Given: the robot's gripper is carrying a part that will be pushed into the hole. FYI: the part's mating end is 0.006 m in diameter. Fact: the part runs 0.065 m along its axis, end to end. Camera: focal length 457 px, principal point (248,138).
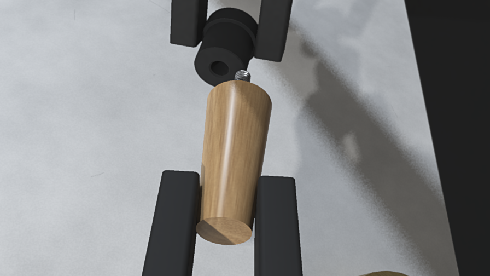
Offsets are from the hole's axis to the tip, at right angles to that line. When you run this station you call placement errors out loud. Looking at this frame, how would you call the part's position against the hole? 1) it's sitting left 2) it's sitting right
2
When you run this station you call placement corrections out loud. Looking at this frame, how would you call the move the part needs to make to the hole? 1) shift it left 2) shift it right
1
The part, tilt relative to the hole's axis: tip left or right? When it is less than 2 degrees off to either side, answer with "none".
left
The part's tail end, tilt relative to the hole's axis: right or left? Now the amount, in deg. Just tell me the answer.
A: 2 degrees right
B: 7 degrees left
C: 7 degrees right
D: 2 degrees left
C
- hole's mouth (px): (219,69)
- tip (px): (243,75)
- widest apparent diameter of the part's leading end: 16 px
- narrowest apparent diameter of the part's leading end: 12 px
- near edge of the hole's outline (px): (221,62)
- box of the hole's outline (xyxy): [210, 62, 228, 76]
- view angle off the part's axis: 42 degrees
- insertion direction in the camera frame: [0.19, -0.74, 0.64]
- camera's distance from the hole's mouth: 17.4 cm
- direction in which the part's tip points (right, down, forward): [0.08, -0.76, 0.65]
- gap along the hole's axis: 1.6 mm
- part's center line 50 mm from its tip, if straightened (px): (209,184)
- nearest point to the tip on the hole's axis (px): (218,72)
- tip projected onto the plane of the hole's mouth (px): (243,72)
